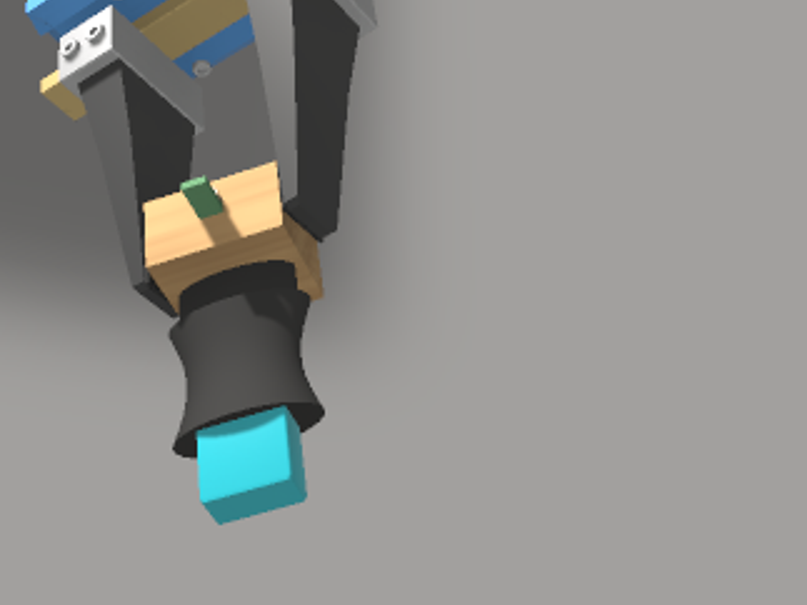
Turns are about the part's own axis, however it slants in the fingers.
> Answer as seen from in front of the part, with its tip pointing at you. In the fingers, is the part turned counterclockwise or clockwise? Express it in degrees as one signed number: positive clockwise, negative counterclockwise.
16

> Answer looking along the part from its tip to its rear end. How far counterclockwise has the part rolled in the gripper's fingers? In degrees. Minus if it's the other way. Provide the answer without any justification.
-16

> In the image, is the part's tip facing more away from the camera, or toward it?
Toward
